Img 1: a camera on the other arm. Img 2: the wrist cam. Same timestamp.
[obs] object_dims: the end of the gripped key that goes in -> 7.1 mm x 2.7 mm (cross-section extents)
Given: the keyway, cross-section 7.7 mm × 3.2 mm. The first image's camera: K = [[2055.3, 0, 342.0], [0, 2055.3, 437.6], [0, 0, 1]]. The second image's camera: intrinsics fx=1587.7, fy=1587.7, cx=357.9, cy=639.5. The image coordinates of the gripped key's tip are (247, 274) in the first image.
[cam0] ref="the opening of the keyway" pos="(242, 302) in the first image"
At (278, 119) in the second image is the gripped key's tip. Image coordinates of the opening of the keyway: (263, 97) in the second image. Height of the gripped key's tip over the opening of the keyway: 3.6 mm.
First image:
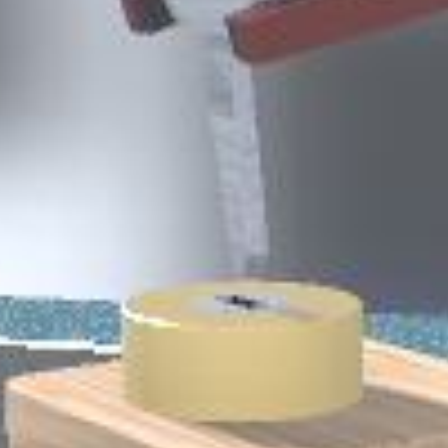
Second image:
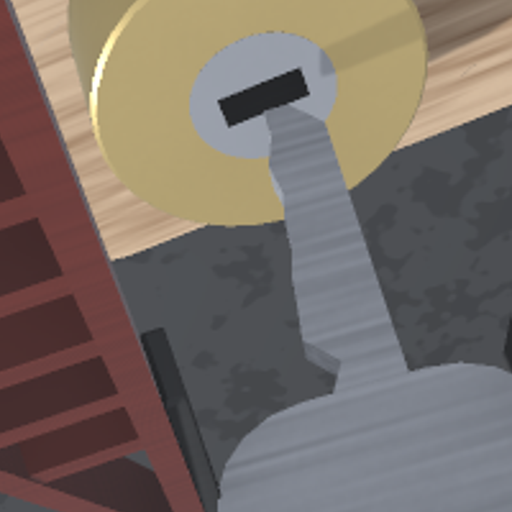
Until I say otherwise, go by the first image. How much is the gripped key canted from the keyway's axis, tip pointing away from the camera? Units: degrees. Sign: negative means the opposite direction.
1.2
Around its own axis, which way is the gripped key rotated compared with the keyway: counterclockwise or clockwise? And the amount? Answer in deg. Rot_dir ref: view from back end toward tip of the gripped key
Clockwise, 6.9°
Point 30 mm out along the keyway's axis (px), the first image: (239, 56)
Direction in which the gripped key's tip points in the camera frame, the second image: [-0.25, -0.87, 0.42]
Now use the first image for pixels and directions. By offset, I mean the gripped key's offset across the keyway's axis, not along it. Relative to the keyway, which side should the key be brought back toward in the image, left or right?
Left
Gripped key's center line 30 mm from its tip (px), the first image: (222, 27)
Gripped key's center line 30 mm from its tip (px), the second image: (368, 403)
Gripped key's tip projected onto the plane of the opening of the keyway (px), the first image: (247, 302)
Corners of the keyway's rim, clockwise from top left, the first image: (214, 299), (236, 296), (270, 305), (248, 308)
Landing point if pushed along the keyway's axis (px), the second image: (268, 91)
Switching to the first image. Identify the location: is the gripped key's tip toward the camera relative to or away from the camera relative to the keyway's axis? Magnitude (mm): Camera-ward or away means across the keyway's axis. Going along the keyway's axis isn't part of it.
Toward, 0.2 mm
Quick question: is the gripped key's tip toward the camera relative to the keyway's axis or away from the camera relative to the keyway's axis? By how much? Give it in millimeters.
Toward, 0.2 mm
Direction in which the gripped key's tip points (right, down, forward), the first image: [0.08, 0.96, 0.28]
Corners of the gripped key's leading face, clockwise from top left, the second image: (263, 111), (288, 104), (292, 126), (268, 133)
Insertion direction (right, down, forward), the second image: [-0.26, -0.83, 0.50]
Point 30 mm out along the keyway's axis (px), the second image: (354, 353)
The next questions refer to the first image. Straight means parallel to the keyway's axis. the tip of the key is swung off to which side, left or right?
right
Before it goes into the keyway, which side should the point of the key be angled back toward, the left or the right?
It should be angled back toward the left.
